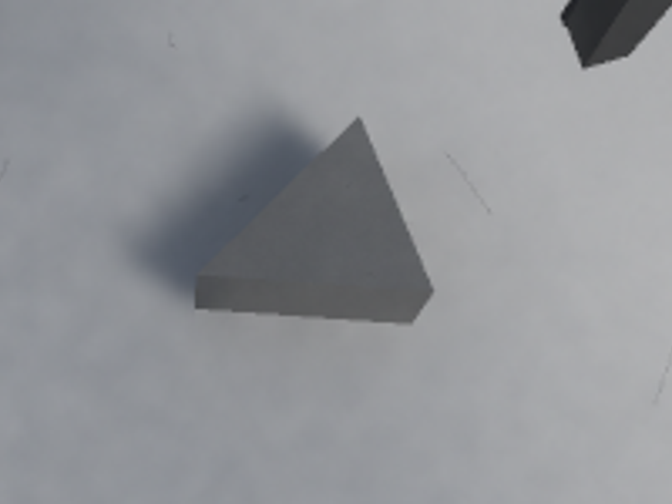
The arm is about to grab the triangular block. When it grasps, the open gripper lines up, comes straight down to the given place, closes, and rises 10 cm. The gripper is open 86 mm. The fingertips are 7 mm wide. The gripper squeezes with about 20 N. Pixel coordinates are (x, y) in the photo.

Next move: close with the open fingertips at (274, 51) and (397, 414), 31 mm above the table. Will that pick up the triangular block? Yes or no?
No
